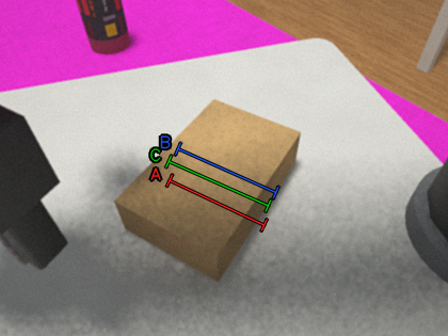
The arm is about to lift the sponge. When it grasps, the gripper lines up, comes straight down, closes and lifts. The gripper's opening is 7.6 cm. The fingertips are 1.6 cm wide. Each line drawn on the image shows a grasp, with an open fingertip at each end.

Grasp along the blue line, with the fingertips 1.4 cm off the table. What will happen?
It's held firmly, and lifts cleanly.
